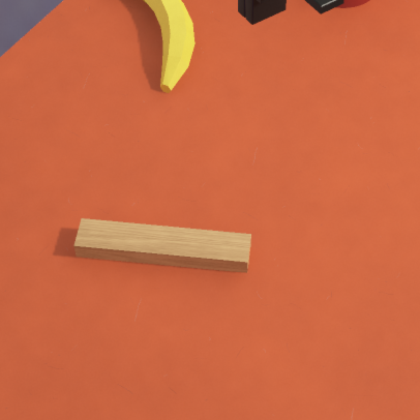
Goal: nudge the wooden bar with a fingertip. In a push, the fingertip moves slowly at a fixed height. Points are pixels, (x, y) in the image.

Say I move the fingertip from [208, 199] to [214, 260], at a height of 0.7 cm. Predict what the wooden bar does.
It slides, and turns clockwise by about 30° (seen from above).
